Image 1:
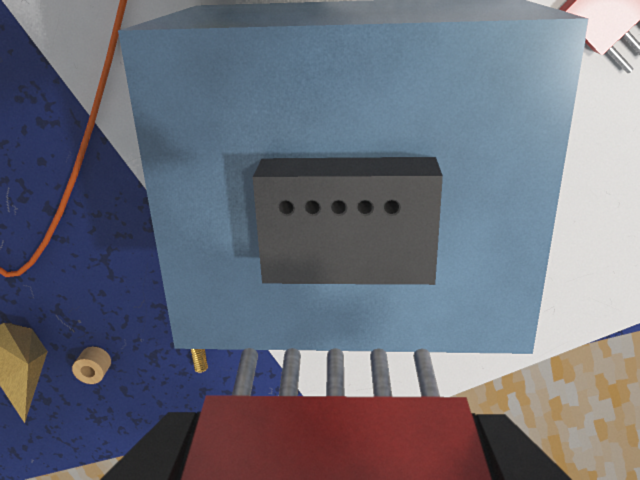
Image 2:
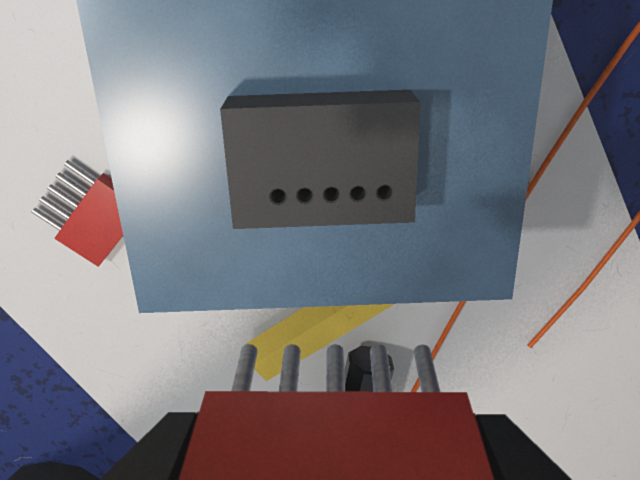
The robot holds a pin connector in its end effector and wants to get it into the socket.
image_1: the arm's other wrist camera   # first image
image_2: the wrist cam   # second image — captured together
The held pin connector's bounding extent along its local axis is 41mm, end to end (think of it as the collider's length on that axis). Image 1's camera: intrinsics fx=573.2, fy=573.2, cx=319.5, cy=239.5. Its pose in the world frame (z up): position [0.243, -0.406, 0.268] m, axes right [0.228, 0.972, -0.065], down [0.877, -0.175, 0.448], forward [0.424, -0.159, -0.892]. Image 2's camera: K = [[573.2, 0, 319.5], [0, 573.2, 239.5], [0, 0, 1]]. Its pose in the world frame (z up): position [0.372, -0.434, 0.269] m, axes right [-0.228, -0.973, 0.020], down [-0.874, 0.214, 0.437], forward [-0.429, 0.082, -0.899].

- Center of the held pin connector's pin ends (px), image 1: [335, 355]
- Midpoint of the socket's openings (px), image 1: [338, 207]
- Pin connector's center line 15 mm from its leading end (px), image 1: [335, 412]
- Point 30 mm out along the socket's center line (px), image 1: [334, 254]
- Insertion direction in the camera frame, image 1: [0.07, -0.45, 0.89]
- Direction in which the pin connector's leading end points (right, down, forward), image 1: [0.02, -0.44, 0.90]
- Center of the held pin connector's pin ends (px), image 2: [335, 351]
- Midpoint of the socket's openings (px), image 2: [331, 194]
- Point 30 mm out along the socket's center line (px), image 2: [336, 238]
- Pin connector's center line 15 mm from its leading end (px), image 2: [335, 408]
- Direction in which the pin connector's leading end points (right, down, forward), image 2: [0.02, -0.44, 0.90]
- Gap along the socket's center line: 73.7 mm
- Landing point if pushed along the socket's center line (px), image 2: [324, 201]
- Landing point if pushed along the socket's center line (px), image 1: [345, 201]

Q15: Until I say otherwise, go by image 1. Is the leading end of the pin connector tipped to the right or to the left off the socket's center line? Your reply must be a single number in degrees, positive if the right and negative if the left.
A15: -2

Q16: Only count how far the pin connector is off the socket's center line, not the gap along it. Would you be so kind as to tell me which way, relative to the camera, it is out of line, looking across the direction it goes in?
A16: Toward the camera

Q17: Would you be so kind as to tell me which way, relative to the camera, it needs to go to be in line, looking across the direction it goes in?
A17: Away from the camera

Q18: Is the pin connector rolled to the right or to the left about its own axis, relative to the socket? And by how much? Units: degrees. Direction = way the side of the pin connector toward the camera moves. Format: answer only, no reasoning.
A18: 1° right

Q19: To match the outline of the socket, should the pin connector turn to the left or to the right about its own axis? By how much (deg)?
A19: 1° left

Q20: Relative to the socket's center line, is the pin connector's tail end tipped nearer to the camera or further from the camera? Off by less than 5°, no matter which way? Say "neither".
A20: neither

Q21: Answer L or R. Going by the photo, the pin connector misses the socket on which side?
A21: R

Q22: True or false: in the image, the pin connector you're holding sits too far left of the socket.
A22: False

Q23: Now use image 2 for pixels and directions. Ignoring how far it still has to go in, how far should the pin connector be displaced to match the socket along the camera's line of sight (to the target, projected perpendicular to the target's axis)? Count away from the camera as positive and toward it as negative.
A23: -1.9 mm
